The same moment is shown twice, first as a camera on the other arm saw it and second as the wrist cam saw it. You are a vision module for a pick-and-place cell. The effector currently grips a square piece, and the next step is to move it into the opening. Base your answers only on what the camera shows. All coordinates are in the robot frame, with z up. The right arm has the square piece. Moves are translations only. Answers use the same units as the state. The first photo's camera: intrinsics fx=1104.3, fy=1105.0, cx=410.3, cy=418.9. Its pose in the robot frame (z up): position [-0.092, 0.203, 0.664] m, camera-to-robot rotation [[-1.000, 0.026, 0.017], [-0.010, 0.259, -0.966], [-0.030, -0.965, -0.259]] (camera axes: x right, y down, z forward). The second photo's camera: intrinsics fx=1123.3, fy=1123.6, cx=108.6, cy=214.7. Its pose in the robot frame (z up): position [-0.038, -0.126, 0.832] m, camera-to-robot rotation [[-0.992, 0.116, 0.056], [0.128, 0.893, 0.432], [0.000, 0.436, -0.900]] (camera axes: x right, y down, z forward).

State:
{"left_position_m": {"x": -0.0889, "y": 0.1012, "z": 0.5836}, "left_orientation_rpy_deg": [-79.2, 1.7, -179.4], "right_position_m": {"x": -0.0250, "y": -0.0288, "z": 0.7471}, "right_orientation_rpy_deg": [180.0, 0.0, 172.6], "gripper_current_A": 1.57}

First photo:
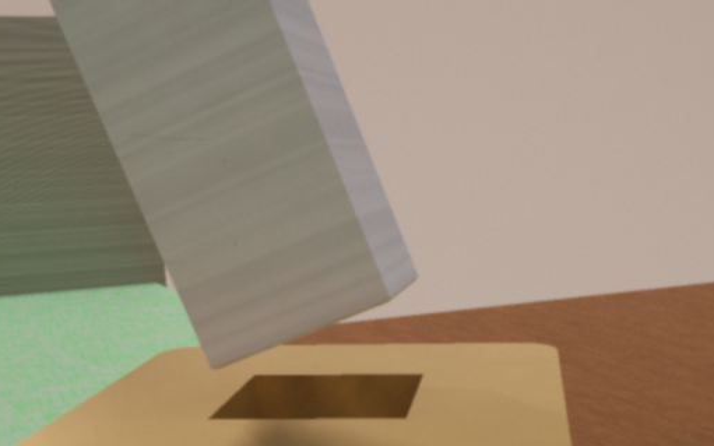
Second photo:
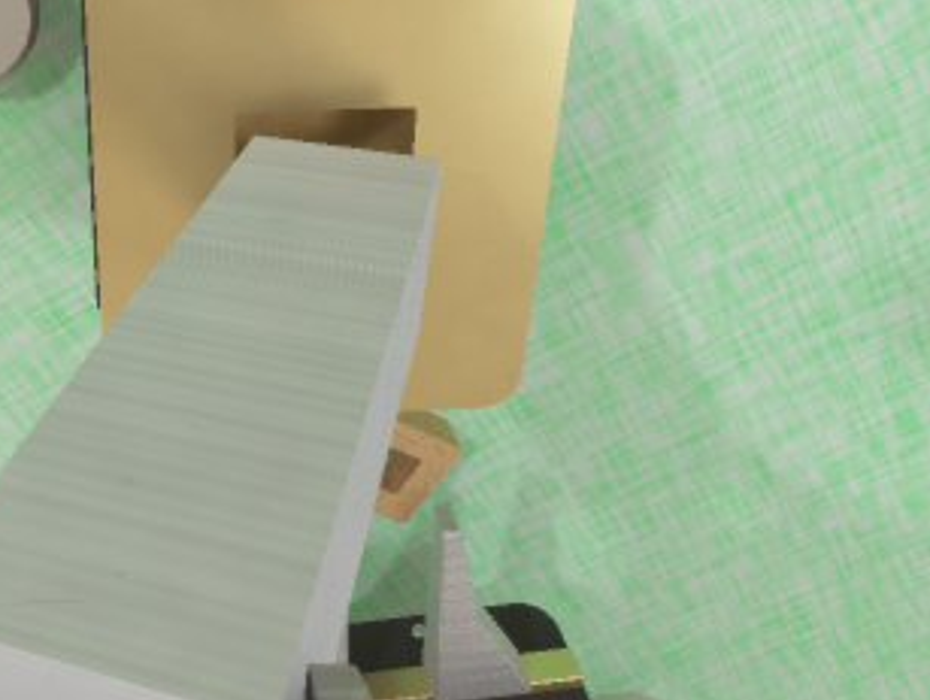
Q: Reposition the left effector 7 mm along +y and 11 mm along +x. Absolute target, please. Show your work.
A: Now at {"x": -0.0889, "y": 0.1012, "z": 0.5836}
Move by {"x": 0.0110, "y": 0.0070, "z": 0.0000}
x: -0.0889 + 0.0110 = -0.0779
y: 0.1012 + 0.0070 = 0.1082
z: 0.5836 + 0.0000 = 0.5836
So: {"x": -0.0779, "y": 0.1082, "z": 0.5836}
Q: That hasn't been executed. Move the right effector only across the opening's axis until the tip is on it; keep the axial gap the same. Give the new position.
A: {"x": -0.0243, "y": -0.0303, "z": 0.7471}
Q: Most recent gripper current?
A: 1.57 A
